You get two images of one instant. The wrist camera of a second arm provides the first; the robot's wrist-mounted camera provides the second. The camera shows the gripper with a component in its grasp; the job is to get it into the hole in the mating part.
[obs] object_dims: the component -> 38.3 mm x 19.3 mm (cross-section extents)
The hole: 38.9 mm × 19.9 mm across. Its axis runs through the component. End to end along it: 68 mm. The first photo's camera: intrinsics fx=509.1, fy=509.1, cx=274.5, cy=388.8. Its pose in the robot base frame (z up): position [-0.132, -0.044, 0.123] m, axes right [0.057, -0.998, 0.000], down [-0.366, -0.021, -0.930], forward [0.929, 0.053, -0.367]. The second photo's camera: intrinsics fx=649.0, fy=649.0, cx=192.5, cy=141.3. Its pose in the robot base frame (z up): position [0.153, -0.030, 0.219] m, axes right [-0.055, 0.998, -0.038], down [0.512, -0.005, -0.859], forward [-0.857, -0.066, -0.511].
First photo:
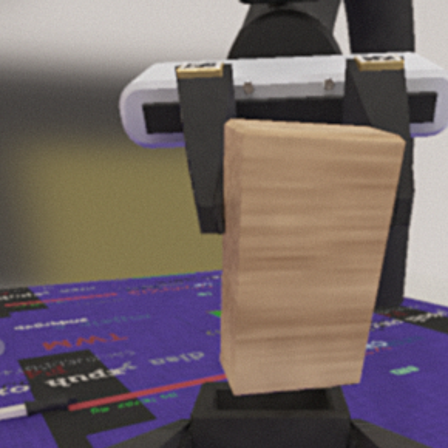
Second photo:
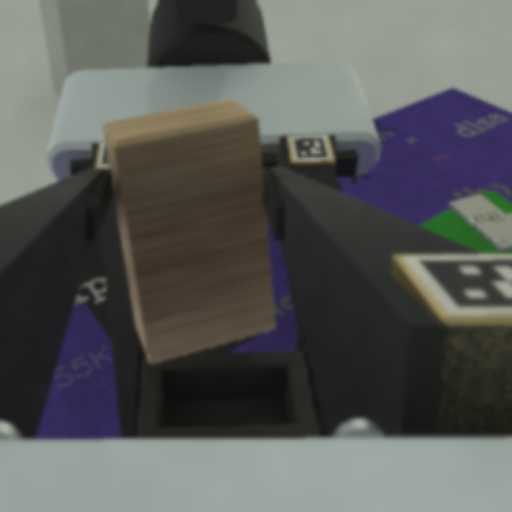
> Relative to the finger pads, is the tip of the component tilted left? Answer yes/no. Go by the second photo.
no
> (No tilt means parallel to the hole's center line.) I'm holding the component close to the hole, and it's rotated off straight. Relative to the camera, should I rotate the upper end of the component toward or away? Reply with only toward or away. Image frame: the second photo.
toward
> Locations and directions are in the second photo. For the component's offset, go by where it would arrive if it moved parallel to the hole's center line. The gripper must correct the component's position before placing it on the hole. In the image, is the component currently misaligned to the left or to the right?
To the left
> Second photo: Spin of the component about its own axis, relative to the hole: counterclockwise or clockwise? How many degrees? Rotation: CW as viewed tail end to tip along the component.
17° counterclockwise
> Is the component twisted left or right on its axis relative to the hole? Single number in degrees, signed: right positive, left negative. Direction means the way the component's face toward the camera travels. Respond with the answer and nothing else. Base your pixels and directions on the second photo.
17
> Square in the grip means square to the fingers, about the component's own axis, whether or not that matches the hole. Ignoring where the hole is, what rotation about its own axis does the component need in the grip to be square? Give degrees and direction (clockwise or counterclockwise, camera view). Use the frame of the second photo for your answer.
16° clockwise
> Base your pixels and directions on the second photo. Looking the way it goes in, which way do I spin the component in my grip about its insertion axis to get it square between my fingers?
Clockwise
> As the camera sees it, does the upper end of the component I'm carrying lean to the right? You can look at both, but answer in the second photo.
No
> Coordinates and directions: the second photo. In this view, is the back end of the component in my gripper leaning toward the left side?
Yes
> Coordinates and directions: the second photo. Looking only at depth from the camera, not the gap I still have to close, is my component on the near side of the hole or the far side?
It's on the far side.
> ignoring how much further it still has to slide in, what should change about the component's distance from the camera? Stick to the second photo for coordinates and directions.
make it closer
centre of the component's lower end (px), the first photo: (288, 375)
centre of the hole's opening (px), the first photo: (270, 397)
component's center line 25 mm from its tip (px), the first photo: (296, 298)
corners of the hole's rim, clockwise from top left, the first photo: (216, 386), (325, 386), (331, 409), (209, 409)
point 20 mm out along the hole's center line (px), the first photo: (270, 340)
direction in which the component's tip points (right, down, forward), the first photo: [-0.07, 0.84, 0.53]
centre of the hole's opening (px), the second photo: (225, 393)
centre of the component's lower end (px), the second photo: (204, 330)
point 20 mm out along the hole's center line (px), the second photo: (224, 346)
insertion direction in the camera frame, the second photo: [0.04, 0.86, 0.51]
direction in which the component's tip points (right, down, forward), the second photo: [0.11, 0.93, 0.34]
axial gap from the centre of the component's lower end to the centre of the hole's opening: 12.6 mm
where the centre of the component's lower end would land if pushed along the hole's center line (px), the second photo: (205, 359)
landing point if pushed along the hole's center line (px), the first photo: (288, 413)
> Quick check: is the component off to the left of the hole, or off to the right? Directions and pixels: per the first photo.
It's off to the right.
